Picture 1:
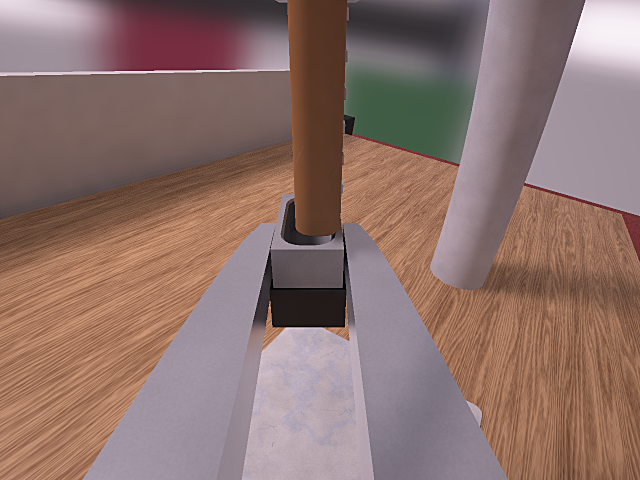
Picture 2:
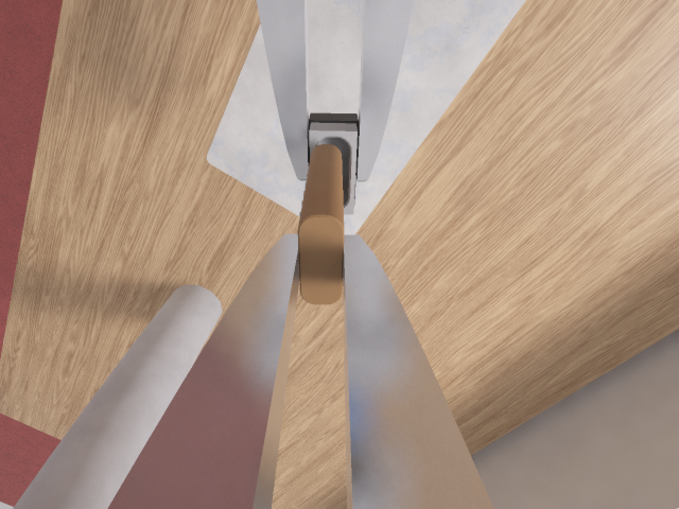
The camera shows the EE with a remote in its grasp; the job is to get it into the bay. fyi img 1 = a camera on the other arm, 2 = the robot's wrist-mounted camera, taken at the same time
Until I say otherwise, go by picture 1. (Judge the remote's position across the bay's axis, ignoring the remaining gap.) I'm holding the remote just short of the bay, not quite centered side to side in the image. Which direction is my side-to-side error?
Rightward.
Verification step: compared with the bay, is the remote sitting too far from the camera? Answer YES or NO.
YES
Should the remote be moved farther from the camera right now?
No
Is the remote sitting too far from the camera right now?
Yes
